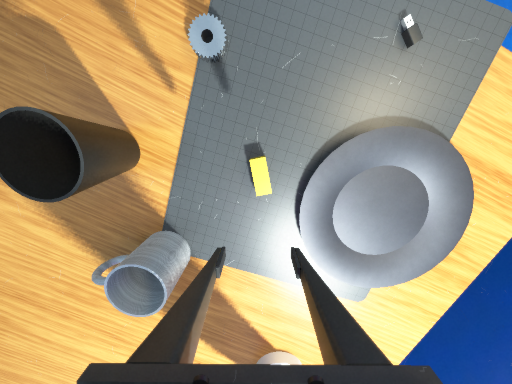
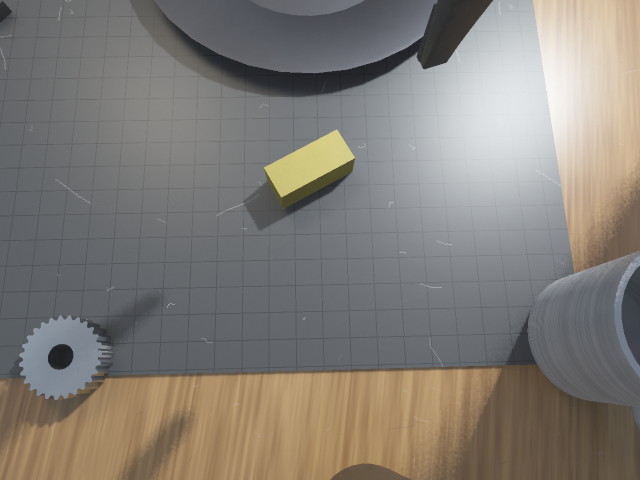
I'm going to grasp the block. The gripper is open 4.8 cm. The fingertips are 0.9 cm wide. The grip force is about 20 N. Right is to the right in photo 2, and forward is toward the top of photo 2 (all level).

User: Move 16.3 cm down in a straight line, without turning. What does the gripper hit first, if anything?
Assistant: The table
